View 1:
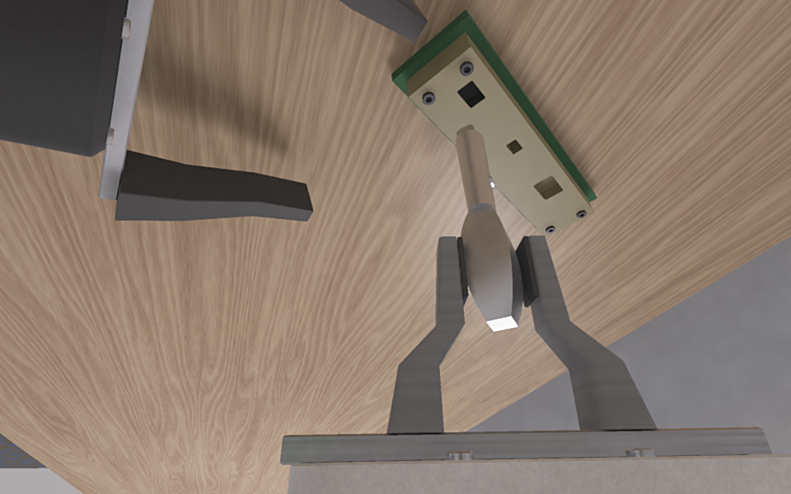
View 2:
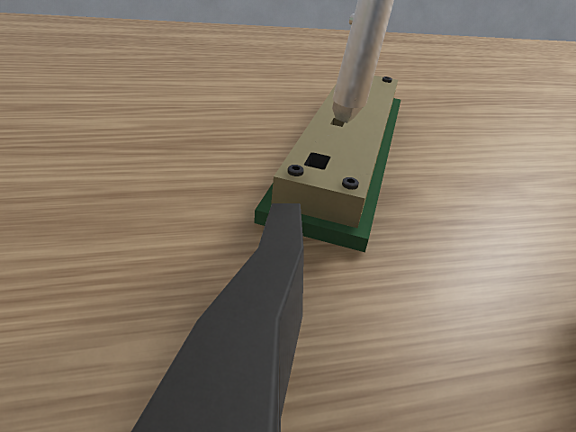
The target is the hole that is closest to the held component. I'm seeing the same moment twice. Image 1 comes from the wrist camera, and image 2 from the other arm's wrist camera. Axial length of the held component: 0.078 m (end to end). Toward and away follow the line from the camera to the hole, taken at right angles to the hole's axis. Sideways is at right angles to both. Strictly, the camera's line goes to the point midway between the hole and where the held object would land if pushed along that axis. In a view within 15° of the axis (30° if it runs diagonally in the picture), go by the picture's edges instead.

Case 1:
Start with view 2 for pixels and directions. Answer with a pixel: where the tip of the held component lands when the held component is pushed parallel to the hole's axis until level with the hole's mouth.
(336, 162)
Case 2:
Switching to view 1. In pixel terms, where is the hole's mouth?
(471, 94)
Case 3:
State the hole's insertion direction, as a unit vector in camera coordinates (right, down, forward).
[-0.07, -0.79, 0.61]
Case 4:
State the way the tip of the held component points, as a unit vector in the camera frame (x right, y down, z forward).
[-0.02, -0.82, 0.58]
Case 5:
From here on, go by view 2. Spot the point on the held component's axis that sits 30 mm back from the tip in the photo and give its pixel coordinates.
(371, 15)
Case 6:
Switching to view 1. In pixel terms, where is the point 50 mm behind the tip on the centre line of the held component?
(487, 238)
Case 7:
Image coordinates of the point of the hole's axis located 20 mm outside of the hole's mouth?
(481, 125)
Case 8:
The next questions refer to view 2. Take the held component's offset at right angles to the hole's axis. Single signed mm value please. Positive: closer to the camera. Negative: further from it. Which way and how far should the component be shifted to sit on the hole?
1
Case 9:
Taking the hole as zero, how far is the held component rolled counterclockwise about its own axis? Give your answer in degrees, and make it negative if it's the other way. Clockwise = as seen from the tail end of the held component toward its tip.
-14
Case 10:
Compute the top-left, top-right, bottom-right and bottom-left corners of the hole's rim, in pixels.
(311, 151), (331, 156), (324, 170), (303, 165)
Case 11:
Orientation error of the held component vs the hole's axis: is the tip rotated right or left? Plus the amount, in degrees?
left, 4°
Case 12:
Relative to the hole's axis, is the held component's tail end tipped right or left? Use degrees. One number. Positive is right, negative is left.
+4
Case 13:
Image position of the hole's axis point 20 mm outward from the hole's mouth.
(326, 103)
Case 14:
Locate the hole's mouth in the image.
(317, 160)
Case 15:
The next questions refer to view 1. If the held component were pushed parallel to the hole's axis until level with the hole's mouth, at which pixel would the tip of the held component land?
(461, 107)
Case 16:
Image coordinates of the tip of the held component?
(467, 132)
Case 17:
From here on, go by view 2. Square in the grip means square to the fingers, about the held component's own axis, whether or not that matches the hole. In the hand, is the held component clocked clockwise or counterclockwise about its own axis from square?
counterclockwise
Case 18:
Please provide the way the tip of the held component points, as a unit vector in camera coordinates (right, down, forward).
[-0.16, 0.79, 0.60]
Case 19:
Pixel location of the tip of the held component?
(345, 118)
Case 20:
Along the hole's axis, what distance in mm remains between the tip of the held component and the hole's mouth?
16 mm
